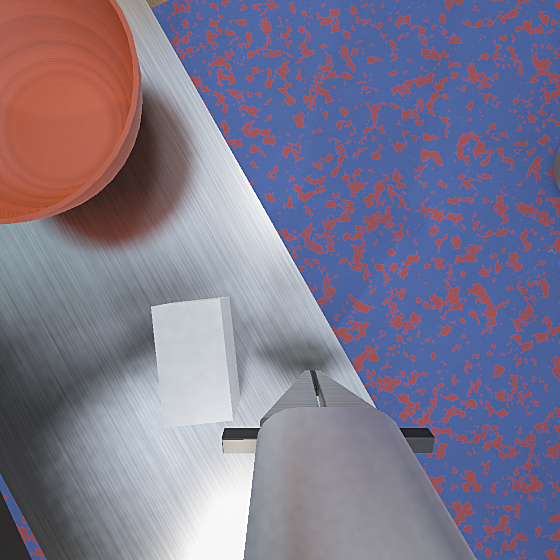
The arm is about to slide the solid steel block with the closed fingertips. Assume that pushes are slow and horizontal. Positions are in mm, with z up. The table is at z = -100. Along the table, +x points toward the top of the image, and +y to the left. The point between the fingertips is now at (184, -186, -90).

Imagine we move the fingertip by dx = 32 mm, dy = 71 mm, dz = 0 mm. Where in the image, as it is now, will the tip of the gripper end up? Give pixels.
(208, 326)

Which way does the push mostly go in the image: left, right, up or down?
left

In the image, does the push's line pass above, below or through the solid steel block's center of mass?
Above it

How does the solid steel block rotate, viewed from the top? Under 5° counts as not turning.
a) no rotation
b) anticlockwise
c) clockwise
b

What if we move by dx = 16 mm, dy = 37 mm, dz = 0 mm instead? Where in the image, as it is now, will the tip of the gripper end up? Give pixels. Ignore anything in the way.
(258, 350)

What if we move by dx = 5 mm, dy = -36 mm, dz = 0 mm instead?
(365, 366)

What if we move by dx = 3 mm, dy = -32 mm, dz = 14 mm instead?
(367, 378)

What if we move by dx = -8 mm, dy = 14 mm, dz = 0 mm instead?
(292, 386)

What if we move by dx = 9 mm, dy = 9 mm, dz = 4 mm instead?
(298, 362)
